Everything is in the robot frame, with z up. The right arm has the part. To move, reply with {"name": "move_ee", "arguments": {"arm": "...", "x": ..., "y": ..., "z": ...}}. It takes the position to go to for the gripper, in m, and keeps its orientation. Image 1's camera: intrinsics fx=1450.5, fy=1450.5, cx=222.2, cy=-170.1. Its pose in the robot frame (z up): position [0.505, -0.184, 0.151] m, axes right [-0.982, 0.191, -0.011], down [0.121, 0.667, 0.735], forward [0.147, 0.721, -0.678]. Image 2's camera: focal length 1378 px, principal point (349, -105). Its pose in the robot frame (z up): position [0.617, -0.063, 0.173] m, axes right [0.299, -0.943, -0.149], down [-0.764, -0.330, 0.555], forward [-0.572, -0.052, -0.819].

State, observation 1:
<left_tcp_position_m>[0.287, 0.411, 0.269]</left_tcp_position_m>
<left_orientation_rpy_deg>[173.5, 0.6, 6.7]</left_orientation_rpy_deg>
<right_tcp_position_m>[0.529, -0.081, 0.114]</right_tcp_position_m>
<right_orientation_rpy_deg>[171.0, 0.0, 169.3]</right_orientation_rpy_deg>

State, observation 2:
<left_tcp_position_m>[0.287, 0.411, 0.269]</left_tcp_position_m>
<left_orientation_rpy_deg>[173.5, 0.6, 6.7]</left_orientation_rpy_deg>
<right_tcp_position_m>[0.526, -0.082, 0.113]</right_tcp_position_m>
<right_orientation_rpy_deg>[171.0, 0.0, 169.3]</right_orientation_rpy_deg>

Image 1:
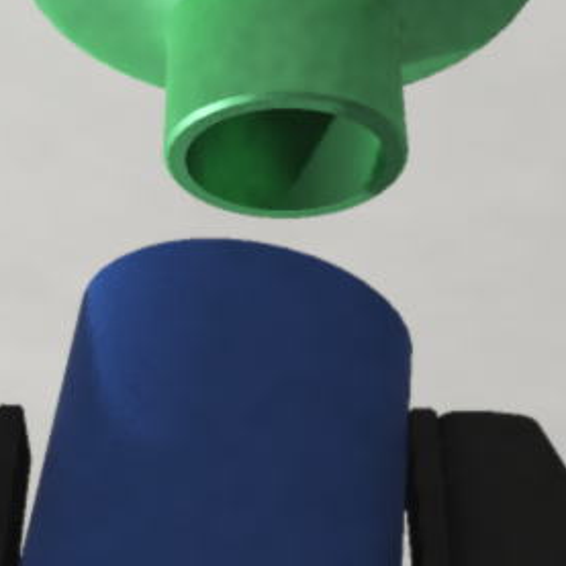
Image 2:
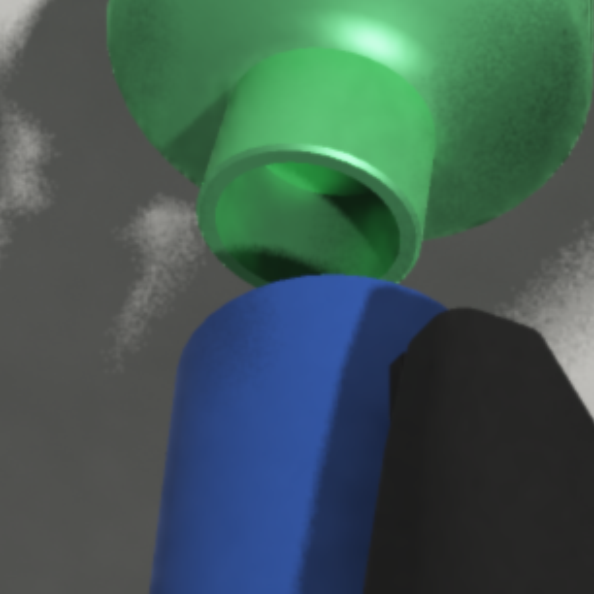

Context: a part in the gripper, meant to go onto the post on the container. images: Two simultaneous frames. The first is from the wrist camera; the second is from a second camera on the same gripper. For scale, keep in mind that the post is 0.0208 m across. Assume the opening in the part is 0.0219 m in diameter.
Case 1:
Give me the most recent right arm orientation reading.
[171.0, 0.0, 169.3]
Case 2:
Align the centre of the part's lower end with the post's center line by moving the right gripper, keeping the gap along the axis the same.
{"name": "move_ee", "arguments": {"arm": "right", "x": 0.523, "y": -0.078, "z": 0.113}}
